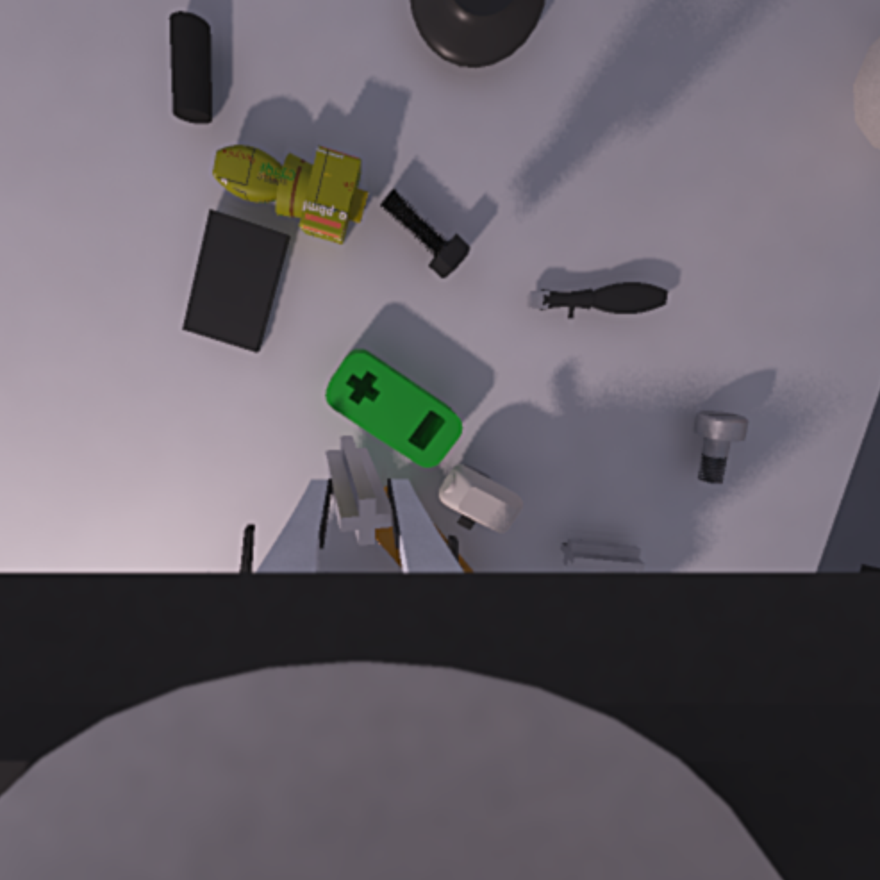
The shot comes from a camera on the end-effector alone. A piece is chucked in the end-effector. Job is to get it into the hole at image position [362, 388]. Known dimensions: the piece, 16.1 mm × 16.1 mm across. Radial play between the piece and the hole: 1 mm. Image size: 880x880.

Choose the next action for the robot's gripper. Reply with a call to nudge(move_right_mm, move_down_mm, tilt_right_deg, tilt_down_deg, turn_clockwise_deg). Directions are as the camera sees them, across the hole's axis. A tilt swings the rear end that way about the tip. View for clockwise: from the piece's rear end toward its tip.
nudge(7.1, -13.2, -10, -7, 34)

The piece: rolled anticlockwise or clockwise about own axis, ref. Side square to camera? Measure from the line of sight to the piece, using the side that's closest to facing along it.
clockwise

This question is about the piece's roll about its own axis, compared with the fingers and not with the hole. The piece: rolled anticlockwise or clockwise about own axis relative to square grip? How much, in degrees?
1° clockwise

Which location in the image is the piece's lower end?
[345, 454]

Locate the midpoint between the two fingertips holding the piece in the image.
[359, 484]

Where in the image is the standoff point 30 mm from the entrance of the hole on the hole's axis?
[363, 401]

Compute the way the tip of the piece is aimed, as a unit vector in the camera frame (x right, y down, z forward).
[-0.18, -0.33, 0.93]

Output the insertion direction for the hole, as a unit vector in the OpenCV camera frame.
[0.00, -0.21, 0.98]

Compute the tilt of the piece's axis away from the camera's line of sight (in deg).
29

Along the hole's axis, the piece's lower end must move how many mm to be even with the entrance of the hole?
Unclear from nearly end-on: roughly 55 to 78 mm. A look from the side would settle it.

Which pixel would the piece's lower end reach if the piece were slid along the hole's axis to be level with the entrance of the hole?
[349, 411]

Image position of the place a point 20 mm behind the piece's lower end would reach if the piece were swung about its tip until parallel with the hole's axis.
[344, 475]
